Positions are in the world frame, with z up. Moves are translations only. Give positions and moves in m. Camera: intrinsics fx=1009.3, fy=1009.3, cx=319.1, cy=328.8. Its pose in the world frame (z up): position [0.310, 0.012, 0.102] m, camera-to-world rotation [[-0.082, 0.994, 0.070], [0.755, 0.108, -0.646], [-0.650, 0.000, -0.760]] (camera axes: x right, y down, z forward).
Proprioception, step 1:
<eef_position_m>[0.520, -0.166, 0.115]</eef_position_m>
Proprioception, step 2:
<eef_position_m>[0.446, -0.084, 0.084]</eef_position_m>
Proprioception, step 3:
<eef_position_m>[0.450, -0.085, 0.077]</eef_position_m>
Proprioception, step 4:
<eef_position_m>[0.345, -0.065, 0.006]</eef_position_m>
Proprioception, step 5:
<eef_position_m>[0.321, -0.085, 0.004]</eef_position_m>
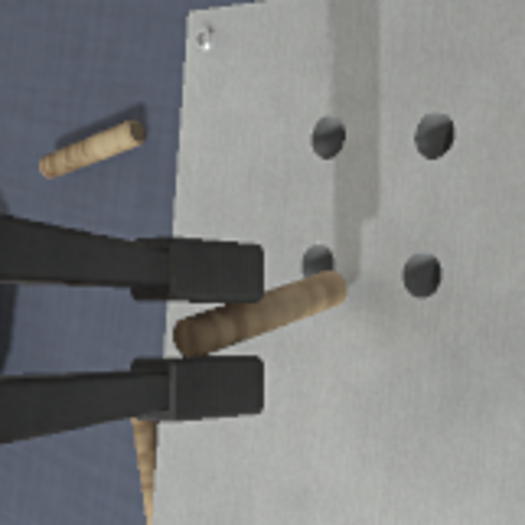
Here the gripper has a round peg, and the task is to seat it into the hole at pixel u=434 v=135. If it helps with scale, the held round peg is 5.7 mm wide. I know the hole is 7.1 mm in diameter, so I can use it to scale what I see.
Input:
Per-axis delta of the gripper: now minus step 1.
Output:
[-0.199, 0.081, -0.111]
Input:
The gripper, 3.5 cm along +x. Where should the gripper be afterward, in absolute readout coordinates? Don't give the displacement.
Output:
[0.356, -0.085, 0.004]
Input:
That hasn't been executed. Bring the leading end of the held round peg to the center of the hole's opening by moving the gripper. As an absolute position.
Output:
[0.297, -0.071, 0.001]
